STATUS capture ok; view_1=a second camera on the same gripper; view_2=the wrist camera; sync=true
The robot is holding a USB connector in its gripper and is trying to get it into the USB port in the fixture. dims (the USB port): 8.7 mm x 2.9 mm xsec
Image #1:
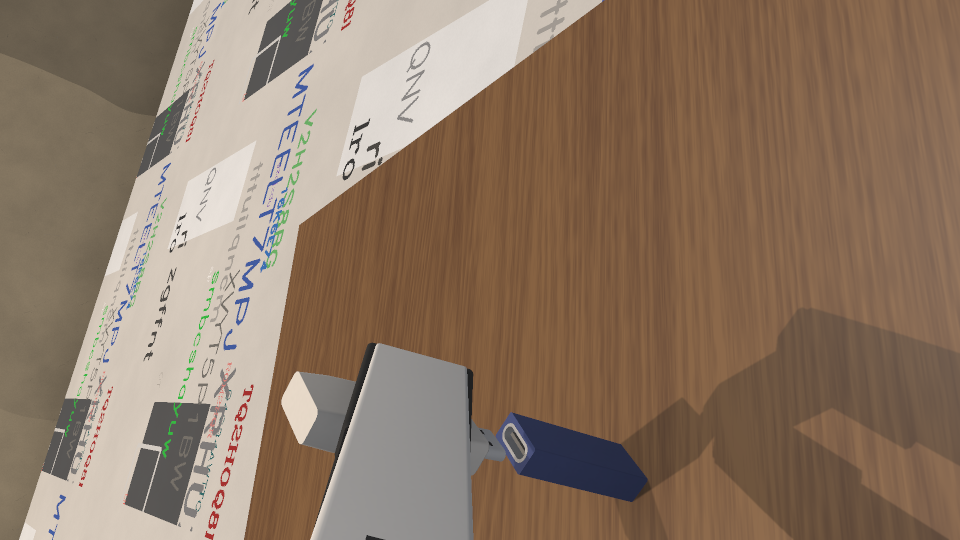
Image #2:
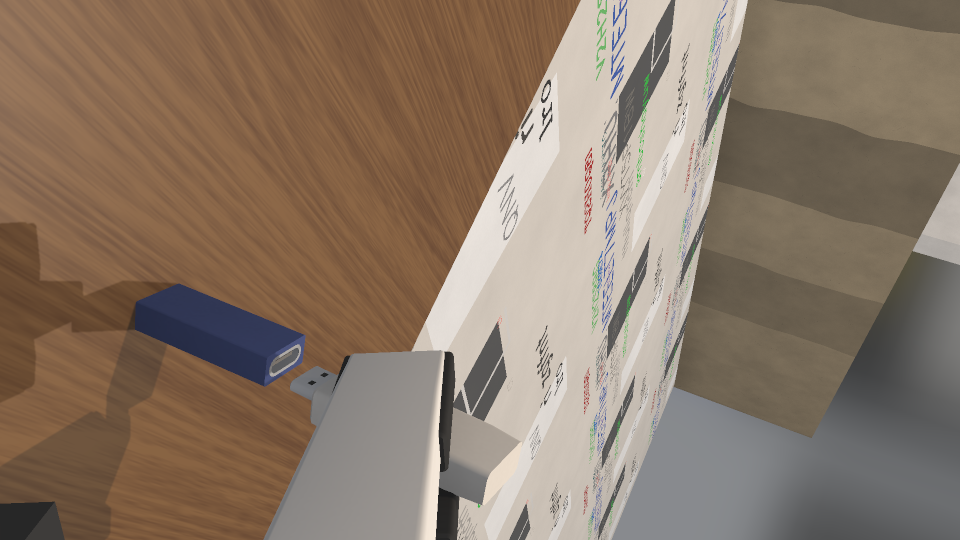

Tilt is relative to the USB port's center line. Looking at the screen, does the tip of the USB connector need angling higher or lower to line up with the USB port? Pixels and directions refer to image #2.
Lower
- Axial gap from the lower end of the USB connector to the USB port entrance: 6.3 mm
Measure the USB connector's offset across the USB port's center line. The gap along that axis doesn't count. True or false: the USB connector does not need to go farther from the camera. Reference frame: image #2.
False
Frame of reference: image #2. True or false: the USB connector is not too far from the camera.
True
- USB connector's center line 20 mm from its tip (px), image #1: (411, 429)
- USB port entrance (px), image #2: (285, 360)
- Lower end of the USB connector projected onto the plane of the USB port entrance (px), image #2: (276, 365)
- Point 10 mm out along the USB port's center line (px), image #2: (328, 378)
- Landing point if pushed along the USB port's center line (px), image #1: (520, 452)
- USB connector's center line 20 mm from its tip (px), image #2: (391, 419)
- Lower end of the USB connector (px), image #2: (303, 377)
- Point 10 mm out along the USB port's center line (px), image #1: (475, 431)
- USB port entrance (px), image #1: (514, 442)
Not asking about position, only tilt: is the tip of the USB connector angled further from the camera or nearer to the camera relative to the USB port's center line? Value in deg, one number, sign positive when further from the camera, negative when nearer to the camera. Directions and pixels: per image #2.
4
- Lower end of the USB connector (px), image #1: (495, 445)
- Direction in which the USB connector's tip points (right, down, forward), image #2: [-0.86, -0.33, 0.39]
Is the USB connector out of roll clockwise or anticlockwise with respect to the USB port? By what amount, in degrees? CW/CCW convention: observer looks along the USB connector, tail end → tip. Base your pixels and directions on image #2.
2 degrees anticlockwise
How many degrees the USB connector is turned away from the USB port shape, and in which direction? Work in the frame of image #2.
2° counterclockwise
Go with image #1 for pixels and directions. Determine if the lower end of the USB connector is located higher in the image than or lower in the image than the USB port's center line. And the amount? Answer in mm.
1.5 mm lower
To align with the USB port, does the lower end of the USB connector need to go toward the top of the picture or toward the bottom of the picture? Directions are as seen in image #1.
Up
